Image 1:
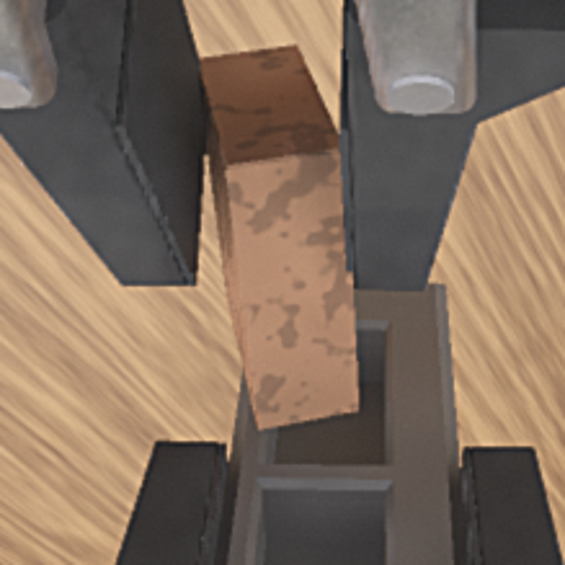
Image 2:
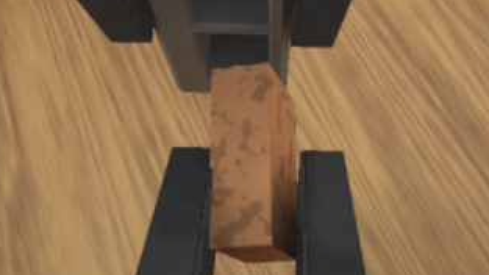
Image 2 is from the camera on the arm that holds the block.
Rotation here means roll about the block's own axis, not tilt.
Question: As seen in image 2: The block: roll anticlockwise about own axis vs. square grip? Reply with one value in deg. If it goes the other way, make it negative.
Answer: 15
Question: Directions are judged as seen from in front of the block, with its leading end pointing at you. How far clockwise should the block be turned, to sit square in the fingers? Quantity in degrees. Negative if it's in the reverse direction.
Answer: -15
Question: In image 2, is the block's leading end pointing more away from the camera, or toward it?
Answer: away
